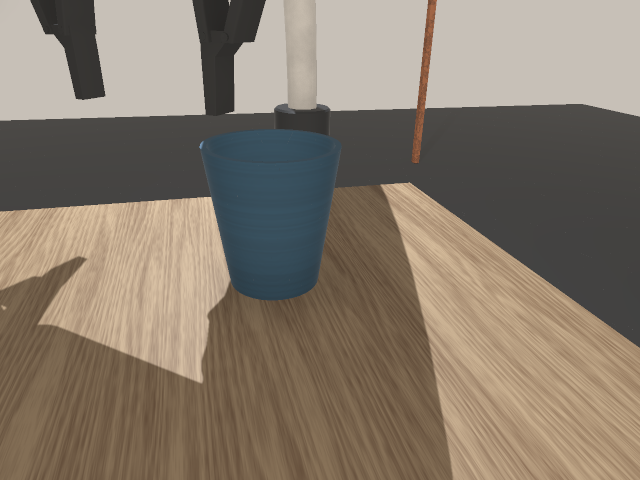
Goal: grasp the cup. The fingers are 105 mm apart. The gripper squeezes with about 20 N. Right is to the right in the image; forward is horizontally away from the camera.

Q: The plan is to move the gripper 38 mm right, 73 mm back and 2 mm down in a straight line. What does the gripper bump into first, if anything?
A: Nothing
